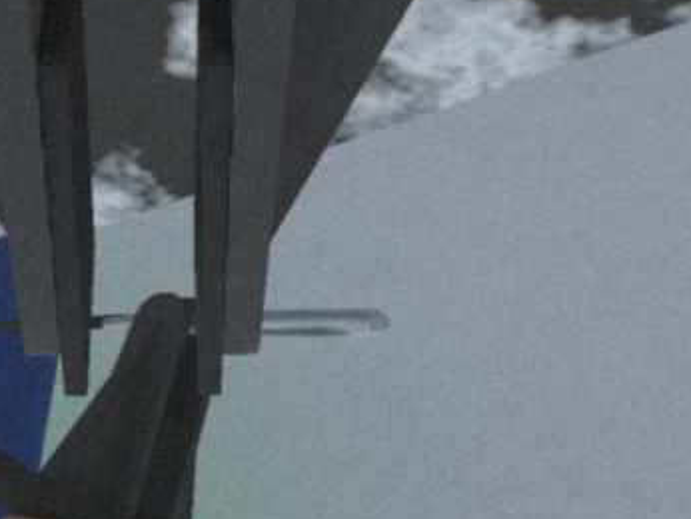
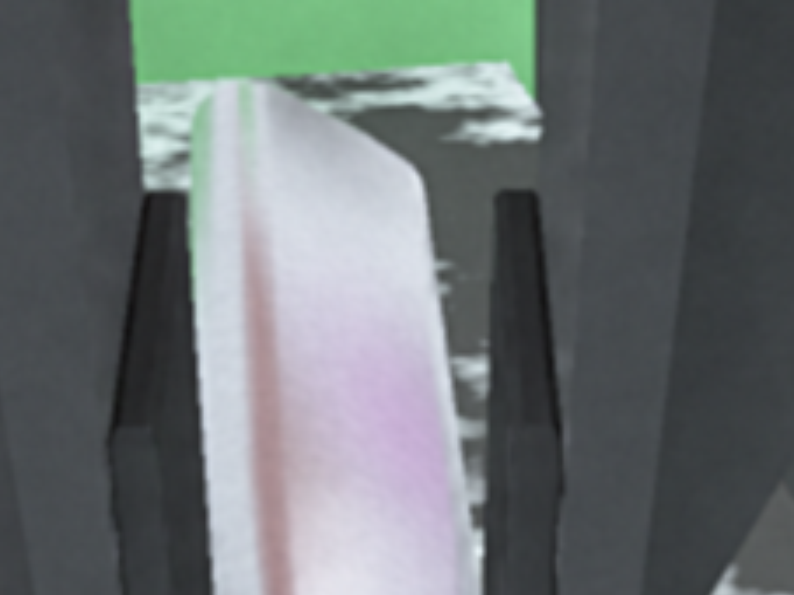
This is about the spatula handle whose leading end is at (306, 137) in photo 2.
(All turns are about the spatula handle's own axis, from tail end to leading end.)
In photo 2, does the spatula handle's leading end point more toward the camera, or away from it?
away
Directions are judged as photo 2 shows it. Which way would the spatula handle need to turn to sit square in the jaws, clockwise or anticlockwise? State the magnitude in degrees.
anticlockwise, 31 degrees
